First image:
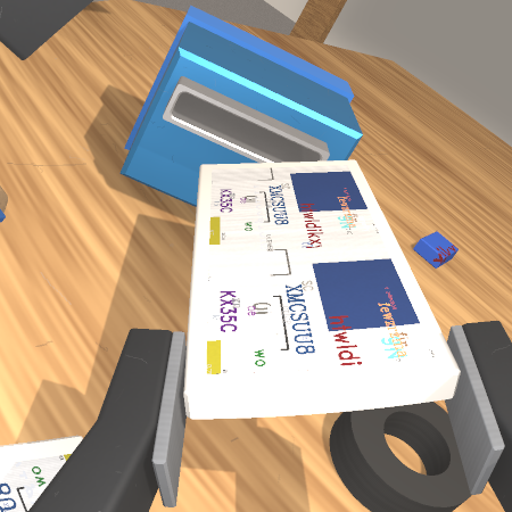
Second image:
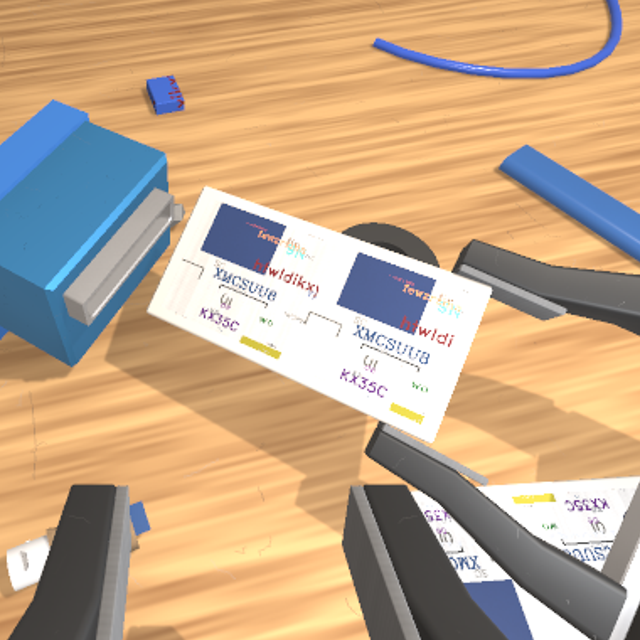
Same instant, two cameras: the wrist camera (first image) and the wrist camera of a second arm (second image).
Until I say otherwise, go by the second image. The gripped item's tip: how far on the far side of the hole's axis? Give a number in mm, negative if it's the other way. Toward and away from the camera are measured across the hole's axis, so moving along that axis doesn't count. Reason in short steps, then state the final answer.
The second image: leading end at (177, 250), hole at (133, 257)
The first image: leading end at (278, 172), hole at (247, 136)
Let g be the gap along the axis, d the offset away from the second image's camera, and s the offset downward in the second image
s ≈ -10.0 mm
In the second image it looks 14.3 mm out along the axis: 0.92 g + 0.39 d + 0.01 s = 14.3
In the first image it looks 12.5 mm out along the axis: 0.41 g + 0.91 d + 0.09 s = 12.5
Solving: g = 11.6 mm, d = 9.5 mm
So: 9.5

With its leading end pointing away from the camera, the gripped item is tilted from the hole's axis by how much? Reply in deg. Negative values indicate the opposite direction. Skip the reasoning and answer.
3

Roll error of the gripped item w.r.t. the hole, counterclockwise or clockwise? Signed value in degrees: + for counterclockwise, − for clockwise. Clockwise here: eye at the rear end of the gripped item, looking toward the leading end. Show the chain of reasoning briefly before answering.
Across its leading end, its midline runs from (149, 311) to (205, 190)
Matched to the hole, that would run from (141, 299) to (209, 206)
So it's rolled about 27° counterclockwise
So: 27

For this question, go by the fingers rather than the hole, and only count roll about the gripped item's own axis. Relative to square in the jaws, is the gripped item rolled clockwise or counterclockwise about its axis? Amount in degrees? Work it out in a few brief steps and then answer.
Across its leading end, its midline runs from (149, 311) to (205, 190)
Square in the fingers, that would run from (149, 311) to (205, 190)
So it's rolled about 0°
So: 0°
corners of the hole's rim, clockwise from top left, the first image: (181, 91), (322, 156), (308, 178), (169, 115)
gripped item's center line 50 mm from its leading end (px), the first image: (295, 250)
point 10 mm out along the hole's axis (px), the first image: (247, 148)
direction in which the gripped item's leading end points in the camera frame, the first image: [-0.06, -0.31, 0.95]
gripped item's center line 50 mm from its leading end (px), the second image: (297, 298)
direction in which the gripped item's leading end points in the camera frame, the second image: [-0.86, -0.35, 0.36]
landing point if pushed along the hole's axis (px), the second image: (152, 238)
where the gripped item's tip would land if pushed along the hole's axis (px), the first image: (277, 157)
